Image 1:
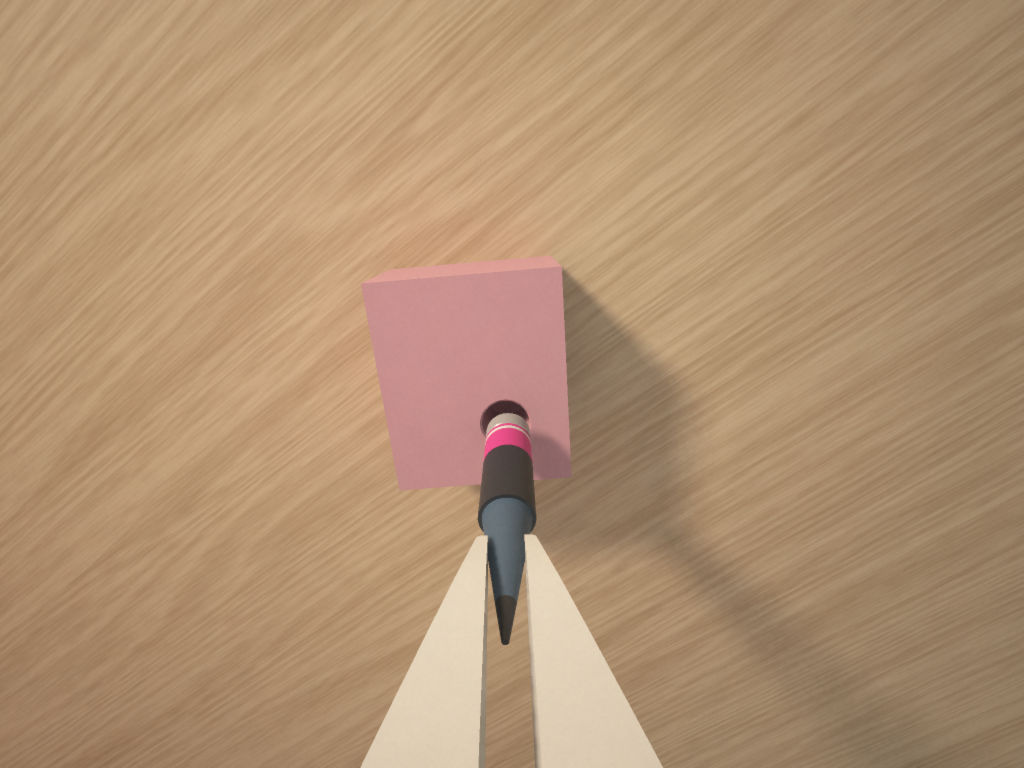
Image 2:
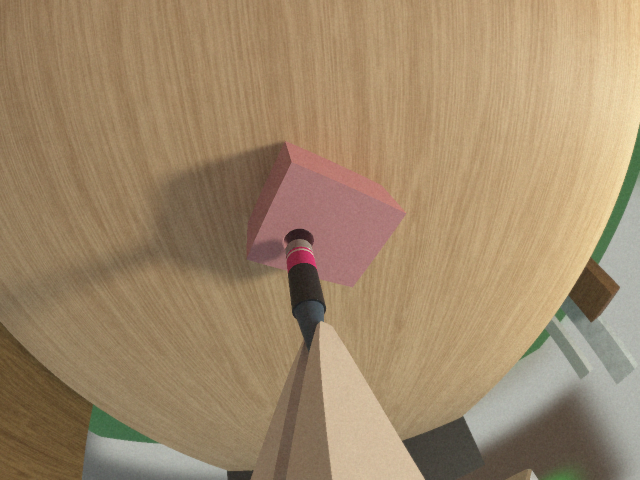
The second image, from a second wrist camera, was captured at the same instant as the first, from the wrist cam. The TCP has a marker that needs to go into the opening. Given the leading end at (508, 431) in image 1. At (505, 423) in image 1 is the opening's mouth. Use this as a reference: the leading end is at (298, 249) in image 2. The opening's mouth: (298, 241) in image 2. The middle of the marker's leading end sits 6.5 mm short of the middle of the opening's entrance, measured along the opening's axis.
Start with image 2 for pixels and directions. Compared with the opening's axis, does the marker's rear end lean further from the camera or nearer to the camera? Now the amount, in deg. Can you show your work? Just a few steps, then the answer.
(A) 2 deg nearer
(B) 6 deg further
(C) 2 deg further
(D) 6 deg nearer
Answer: If it were straight, the marker would be seen about 38° from end-on
It's seen about 36° from end-on
Its rear end leans 38 - 36 = 2° nearer to the camera, so its leading end points further from the camera
So: A
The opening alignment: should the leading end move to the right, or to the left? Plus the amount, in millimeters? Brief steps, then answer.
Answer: Leading end at (298, 249), opening at (298, 241)
Gap along the axis ≈ 6.5 mm
Pushed straight in, it lands at (297, 242)
Its miss has a component of 1.2 px to the left
Scale that way ≈ 1.62 px/mm
Offset = 1.2 / 1.62 = 0.7 mm
So: 0.7 mm right
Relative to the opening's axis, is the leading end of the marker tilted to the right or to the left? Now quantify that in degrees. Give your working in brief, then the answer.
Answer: Leading end at (298, 249)
50 mm back along its center line: (309, 312)
If it were straight, that would be at (313, 314)
The difference has a component of 3.1 px to the left
At about 2.17 px/mm, that's 3.1 / 2.17 = 1.4 mm
Its rear end leans asin(1.4 / 50) = 2° that way, so its leading end points to the right
So: 2 deg right
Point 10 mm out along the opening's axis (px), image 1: (505, 435)
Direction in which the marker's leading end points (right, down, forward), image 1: [0.00, -0.38, 0.93]
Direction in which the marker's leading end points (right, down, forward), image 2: [-0.16, -0.55, 0.82]
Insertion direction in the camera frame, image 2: [-0.19, -0.58, 0.79]
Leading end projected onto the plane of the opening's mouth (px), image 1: (508, 424)
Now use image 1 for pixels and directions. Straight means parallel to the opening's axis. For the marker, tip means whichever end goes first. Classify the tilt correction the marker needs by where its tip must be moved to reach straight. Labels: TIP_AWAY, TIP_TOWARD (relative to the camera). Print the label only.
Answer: TIP_AWAY
